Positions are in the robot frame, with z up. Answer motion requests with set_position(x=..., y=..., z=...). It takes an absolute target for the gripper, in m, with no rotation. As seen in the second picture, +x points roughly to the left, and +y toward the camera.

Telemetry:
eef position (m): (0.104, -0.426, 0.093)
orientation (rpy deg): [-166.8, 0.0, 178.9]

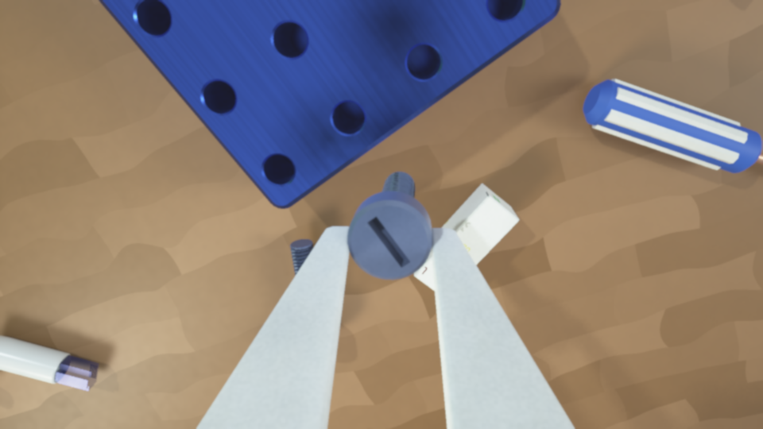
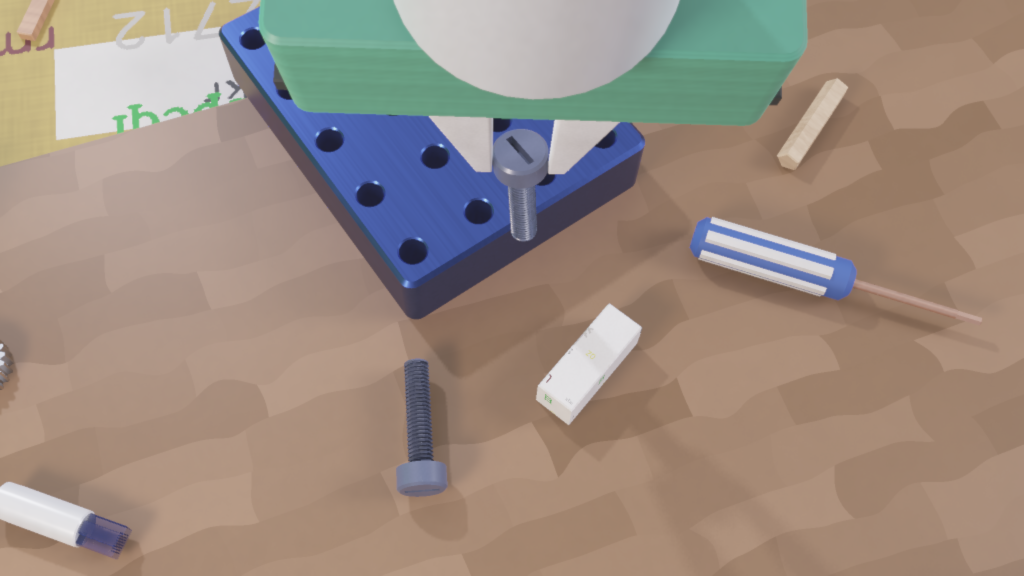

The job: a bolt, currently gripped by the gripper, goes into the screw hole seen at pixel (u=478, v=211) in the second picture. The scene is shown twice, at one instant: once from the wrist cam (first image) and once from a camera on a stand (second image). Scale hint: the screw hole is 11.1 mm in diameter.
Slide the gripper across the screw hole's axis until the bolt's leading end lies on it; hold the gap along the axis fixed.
set_position(x=0.121, y=-0.444, z=0.093)
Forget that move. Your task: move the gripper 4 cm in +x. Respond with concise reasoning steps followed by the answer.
Now at (0.104, -0.426, 0.093)
Move by (0.040, 0.000, 0.000)
x: 0.104 + 0.040 = 0.144
y: -0.426 + 0.000 = -0.426
z: 0.093 + 0.000 = 0.093
Answer: set_position(x=0.144, y=-0.426, z=0.093)
